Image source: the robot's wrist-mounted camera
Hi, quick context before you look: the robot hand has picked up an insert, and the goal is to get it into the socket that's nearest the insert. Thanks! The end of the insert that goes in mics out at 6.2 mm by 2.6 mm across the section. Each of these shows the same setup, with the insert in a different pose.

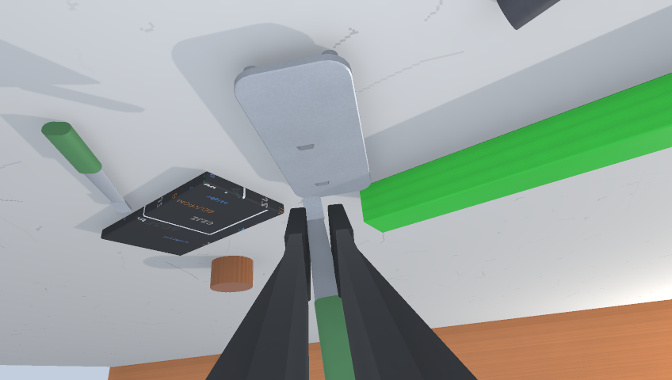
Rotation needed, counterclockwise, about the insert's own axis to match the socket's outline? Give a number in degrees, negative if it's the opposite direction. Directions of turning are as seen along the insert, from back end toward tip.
10.3

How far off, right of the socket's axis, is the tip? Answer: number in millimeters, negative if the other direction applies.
1

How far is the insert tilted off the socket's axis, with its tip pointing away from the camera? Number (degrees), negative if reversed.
14.3
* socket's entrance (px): (305, 147)
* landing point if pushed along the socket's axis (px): (308, 156)
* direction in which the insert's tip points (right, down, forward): [-0.17, -0.74, 0.65]

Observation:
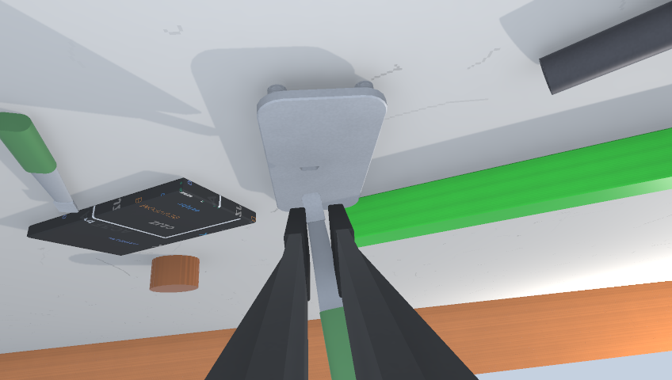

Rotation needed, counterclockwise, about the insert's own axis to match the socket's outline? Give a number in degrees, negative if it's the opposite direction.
-2.7

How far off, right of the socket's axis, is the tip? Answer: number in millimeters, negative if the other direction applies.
0

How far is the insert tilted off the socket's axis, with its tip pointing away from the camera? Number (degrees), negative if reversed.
2.3
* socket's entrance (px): (309, 168)
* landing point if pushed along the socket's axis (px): (308, 176)
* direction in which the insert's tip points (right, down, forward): [-0.20, -0.89, 0.42]

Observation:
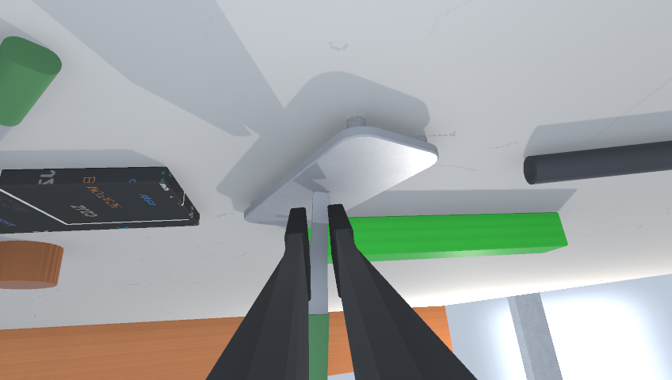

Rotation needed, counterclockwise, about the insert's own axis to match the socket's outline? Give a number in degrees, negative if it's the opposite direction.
-4.9

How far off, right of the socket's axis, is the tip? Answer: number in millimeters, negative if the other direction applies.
0

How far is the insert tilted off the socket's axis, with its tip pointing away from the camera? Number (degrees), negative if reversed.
-8.6
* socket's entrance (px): (320, 191)
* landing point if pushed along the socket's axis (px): (320, 191)
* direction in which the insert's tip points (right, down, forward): [0.03, -0.98, 0.22]

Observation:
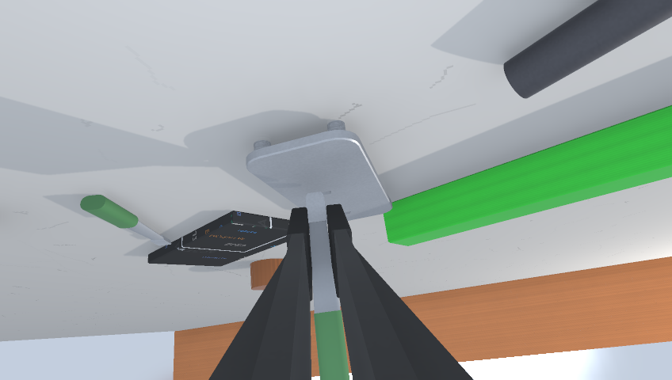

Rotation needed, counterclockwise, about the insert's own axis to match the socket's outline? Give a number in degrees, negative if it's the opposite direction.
14.3

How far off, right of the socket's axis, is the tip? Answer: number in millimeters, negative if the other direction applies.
-3

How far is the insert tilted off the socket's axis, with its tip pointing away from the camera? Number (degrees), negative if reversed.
0.0
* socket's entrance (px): (323, 193)
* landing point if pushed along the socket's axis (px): (313, 185)
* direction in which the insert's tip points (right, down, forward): [-0.12, -0.93, 0.35]

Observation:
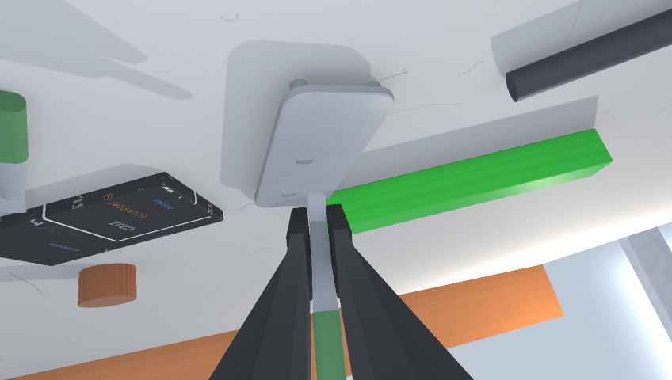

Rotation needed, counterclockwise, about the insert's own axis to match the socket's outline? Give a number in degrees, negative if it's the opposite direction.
-0.7

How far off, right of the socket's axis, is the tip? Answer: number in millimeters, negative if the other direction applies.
1

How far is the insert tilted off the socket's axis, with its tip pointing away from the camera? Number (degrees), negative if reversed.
1.2
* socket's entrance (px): (304, 162)
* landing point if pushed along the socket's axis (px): (308, 161)
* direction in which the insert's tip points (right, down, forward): [-0.10, -0.91, 0.39]

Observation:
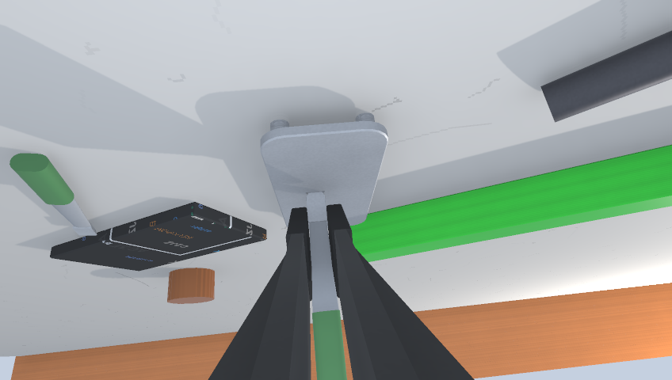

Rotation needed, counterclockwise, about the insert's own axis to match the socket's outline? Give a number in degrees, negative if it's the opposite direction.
0.0

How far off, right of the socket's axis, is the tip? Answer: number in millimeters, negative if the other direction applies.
0

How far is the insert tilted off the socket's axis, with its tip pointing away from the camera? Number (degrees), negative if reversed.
0.0
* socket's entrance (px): (315, 193)
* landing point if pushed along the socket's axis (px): (315, 193)
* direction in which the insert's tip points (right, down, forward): [-0.10, -0.91, 0.39]

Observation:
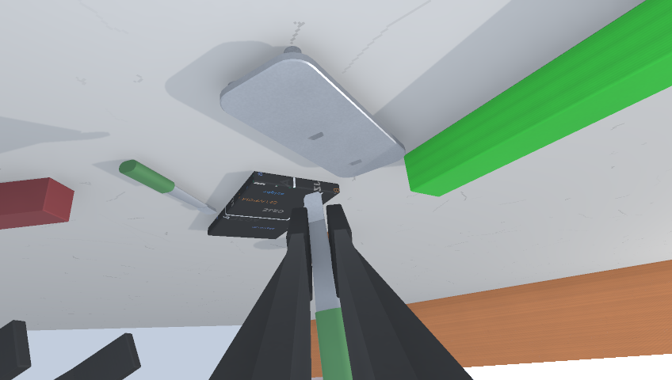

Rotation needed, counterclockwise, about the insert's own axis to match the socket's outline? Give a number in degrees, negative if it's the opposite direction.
14.6

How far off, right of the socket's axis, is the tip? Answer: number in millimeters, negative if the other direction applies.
-3

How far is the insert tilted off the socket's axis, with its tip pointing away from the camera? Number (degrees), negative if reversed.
2.5
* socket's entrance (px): (316, 136)
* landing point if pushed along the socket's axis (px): (307, 136)
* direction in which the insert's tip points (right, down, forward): [-0.15, -0.89, 0.43]

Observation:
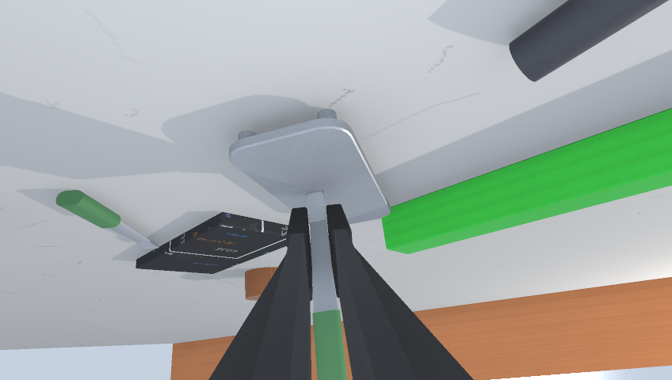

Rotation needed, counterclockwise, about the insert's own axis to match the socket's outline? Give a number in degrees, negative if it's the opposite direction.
0.0

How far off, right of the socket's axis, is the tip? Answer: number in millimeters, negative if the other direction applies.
0

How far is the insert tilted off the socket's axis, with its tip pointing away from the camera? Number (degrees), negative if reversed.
0.0
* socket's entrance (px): (315, 193)
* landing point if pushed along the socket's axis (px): (315, 193)
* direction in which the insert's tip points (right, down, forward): [-0.10, -0.91, 0.39]
